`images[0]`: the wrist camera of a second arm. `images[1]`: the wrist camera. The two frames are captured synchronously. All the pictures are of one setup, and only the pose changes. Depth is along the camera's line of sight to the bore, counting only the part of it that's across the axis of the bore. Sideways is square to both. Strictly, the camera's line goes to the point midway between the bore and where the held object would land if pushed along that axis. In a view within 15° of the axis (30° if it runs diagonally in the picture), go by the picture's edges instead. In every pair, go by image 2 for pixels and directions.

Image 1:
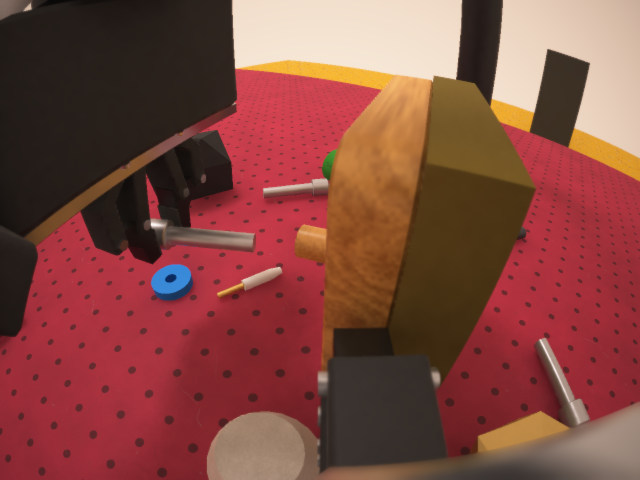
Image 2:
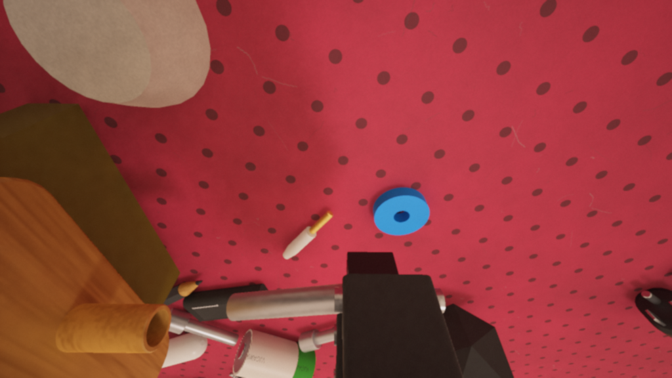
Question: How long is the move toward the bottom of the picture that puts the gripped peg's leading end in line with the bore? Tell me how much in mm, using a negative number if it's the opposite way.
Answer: 7
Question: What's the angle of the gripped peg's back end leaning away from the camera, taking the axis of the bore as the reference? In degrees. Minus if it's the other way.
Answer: -16
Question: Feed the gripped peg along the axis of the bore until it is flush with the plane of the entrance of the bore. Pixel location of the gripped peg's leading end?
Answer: [169, 306]
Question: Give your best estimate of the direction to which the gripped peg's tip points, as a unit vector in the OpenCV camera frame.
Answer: [-0.96, 0.17, 0.22]

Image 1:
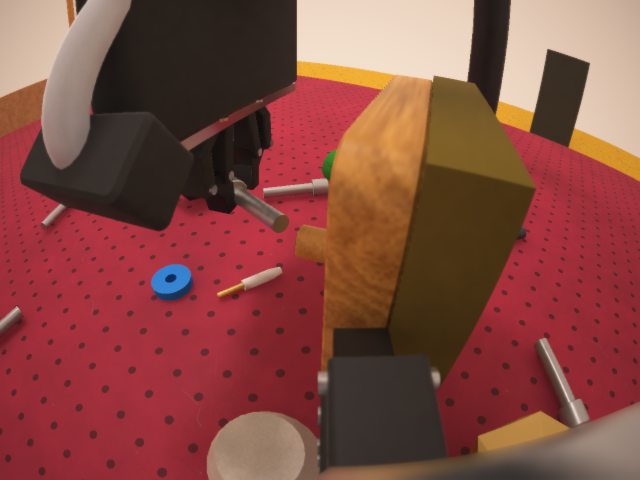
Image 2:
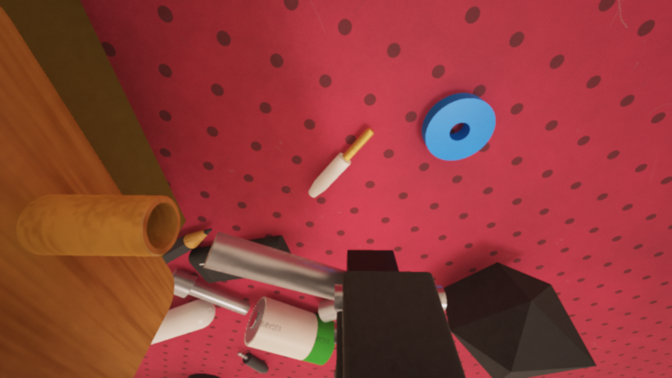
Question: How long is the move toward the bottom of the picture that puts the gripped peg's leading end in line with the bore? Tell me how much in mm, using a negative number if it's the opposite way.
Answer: -6
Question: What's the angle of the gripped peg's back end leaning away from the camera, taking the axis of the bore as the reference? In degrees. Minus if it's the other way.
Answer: 27
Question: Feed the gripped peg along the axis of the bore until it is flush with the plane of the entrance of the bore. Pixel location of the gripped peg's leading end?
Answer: [165, 248]
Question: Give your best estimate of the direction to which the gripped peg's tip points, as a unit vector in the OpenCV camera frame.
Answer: [-0.85, -0.37, -0.37]

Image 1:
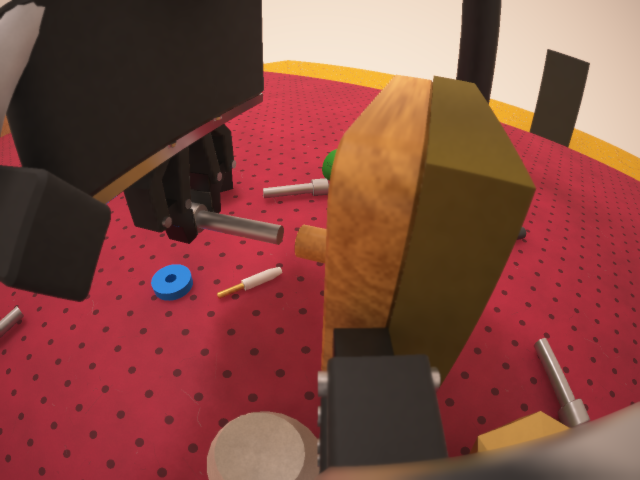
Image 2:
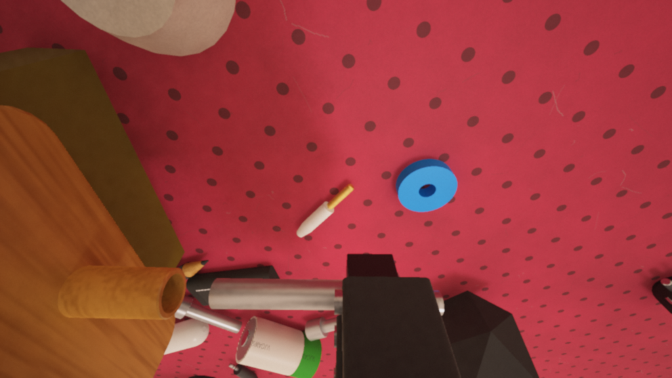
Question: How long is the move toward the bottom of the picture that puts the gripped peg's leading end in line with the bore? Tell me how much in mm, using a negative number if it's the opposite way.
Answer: 0
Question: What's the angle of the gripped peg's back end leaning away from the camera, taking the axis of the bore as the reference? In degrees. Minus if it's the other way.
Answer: -2
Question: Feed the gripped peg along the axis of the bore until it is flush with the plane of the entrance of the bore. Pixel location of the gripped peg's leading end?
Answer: [180, 292]
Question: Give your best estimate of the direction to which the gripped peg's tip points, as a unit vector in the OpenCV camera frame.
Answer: [-1.00, -0.01, 0.00]

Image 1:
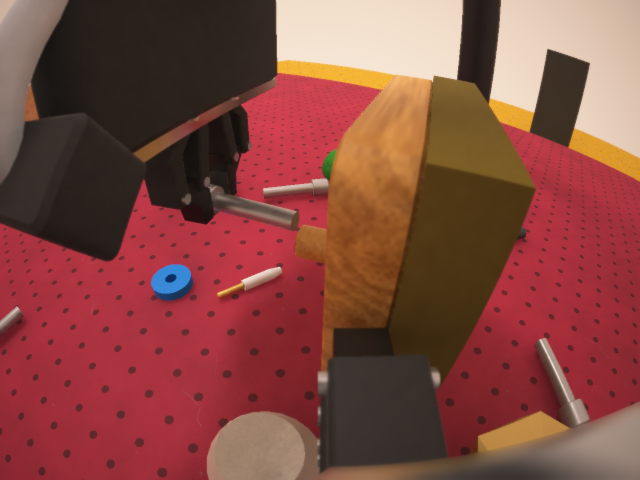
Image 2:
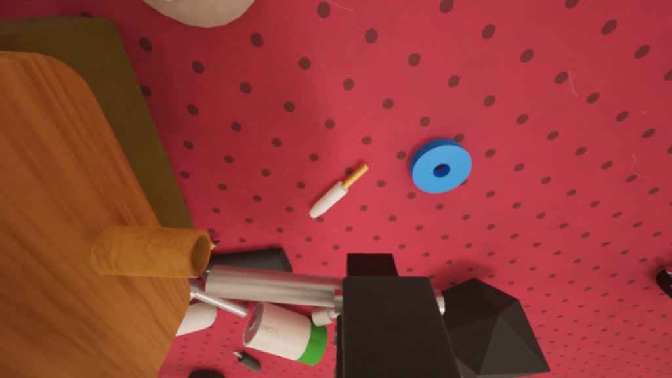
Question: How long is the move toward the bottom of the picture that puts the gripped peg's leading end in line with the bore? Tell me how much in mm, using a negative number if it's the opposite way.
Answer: -8
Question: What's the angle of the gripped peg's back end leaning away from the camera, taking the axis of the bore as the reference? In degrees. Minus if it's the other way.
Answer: 3
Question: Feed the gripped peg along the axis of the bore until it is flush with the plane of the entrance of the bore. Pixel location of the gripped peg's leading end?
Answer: [197, 279]
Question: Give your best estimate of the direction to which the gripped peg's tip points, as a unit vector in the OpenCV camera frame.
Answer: [-0.99, -0.11, -0.06]
